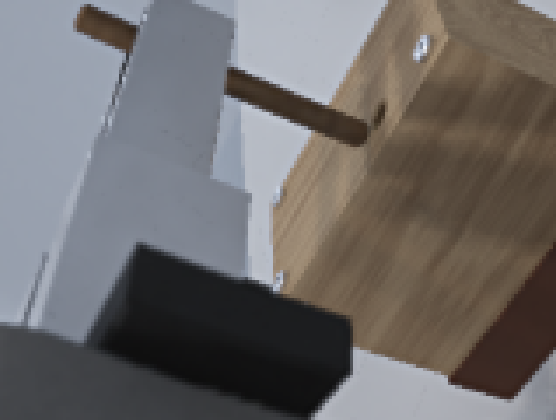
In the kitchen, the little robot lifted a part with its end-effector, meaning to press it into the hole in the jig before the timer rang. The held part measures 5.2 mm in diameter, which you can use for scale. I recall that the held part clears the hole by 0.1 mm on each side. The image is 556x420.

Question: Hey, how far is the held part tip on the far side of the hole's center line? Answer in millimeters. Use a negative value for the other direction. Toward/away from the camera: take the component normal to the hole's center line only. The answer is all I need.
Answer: 2.2
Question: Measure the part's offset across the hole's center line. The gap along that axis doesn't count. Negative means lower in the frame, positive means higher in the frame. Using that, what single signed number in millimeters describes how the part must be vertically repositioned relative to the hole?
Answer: +4.6 mm
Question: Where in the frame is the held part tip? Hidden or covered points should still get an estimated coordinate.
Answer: (364, 136)
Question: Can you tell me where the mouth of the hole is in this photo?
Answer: (378, 114)
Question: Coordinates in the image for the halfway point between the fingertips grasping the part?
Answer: (179, 37)
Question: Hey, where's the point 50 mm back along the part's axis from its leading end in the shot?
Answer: (111, 30)
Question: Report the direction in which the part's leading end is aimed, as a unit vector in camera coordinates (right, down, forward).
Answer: [0.89, 0.40, 0.23]
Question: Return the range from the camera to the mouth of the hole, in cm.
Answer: 17.4 cm
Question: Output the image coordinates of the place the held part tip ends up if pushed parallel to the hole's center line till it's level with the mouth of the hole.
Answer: (365, 136)
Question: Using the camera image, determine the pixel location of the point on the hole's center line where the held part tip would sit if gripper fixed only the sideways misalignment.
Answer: (377, 114)
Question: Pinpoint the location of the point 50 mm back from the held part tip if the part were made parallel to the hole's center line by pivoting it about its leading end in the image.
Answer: (111, 30)
